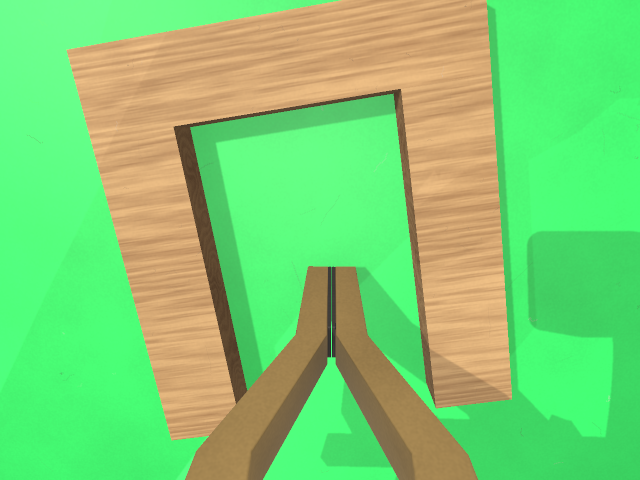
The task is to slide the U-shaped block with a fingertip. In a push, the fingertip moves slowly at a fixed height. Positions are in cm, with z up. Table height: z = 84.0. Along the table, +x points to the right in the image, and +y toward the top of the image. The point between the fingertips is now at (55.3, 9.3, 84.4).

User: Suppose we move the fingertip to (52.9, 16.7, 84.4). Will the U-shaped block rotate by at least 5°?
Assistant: No

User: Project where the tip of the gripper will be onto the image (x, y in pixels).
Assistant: (244, 30)

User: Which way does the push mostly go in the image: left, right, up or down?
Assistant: up
